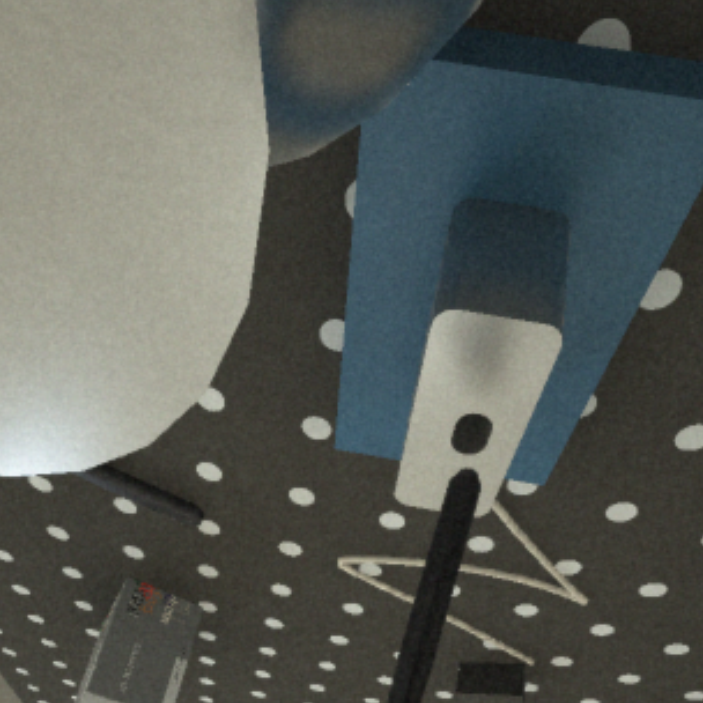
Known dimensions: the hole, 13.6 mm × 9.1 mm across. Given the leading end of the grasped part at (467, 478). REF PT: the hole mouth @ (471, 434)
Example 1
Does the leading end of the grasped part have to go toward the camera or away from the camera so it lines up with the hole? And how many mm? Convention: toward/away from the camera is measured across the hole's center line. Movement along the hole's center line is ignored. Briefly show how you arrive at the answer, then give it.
Leading end at (467, 478), hole at (471, 434)
Gap along the axis ≈ 18.4 mm
Pushed straight in, it lands at (475, 418)
Its miss has a component of 16.5 px toward the camera
Scale that way ≈ 3.17 px/mm
Offset = 16.5 / 3.17 = 5.2 mm
Answer: 5.2 mm away
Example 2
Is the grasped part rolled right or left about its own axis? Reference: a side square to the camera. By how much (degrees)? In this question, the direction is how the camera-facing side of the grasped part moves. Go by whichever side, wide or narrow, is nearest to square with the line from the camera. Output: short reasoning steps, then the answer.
Across its leading end, its midline runs from (457, 476) to (476, 480)
Square to the camera, that would run from (457, 475) to (476, 480)
So it's rolled about 1° left
Answer: 1° left
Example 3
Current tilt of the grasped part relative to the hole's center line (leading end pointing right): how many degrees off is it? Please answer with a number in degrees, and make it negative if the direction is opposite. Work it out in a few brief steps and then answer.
Leading end at (467, 478)
50 mm back along its center line: (412, 671)
If it were straight, that would be at (441, 671)
The difference has a component of 28.7 px left
At about 4.92 px/mm, that's 28.7 / 4.92 = 5.8 mm
Its back end leans asin(5.8 / 50) = 7° that way, so its leading end points right
Answer: 7
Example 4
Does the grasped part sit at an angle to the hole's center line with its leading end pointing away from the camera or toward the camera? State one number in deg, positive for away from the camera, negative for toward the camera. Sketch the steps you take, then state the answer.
If it were straight, the grasped part would be seen about 48° from end-on
It's seen about 52° from end-on
Its back end leans 52 - 48 = 4° away from the camera, so its leading end points toward the camera
Answer: -4
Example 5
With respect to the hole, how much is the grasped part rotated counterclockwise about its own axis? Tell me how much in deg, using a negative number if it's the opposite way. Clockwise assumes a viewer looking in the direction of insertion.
4
